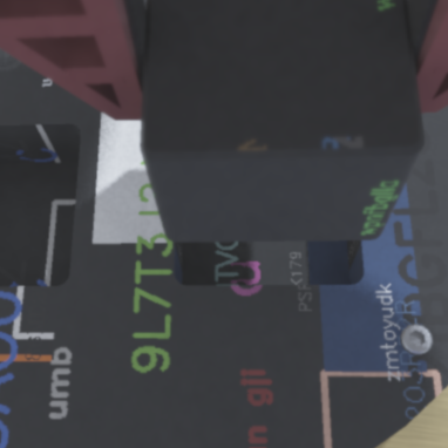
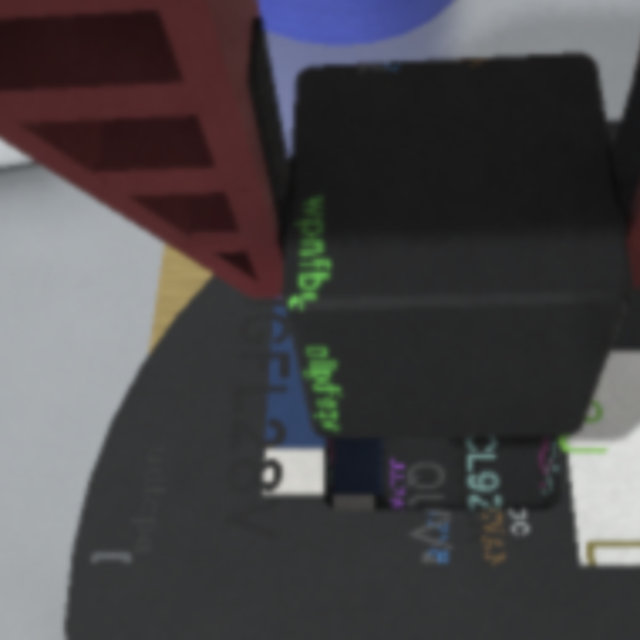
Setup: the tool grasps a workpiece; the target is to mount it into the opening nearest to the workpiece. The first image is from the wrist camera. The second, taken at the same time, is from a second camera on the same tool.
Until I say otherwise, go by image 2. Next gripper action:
It's lined up and straight, so slide it straight in.
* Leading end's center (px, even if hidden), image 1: [269, 146]
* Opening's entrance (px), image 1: [265, 198]
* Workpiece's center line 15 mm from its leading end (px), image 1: [272, 91]
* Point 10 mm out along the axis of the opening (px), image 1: [267, 173]
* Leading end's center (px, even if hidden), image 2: [441, 325]
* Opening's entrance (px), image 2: [437, 404]
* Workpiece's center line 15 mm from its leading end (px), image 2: [445, 246]
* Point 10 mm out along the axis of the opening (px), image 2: [439, 367]
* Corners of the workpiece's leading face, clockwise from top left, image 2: [324, 234], [553, 226], [577, 432], [316, 435]
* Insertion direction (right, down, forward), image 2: [0.09, 0.48, 0.87]
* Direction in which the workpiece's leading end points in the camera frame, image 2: [0.09, 0.47, 0.88]
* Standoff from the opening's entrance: 19 mm
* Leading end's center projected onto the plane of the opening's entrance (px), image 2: [437, 403]
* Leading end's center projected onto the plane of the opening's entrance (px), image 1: [265, 198]
